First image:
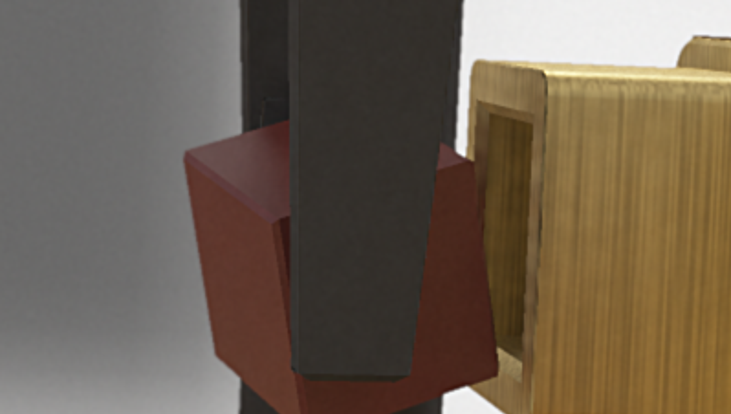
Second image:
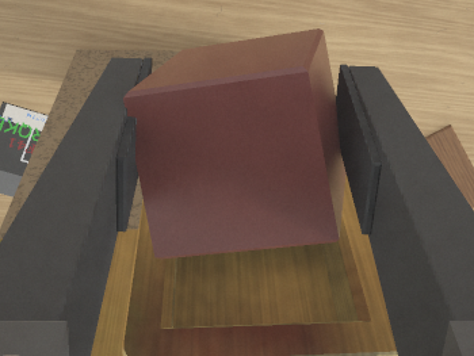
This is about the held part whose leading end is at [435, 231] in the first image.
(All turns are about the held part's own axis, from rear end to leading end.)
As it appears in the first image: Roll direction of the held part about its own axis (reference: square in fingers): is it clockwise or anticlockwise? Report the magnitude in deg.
clockwise, 14°
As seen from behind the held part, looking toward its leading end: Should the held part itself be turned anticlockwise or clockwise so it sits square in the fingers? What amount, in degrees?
anticlockwise, 14°
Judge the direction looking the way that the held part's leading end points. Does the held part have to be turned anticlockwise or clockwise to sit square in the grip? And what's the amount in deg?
anticlockwise, 14°
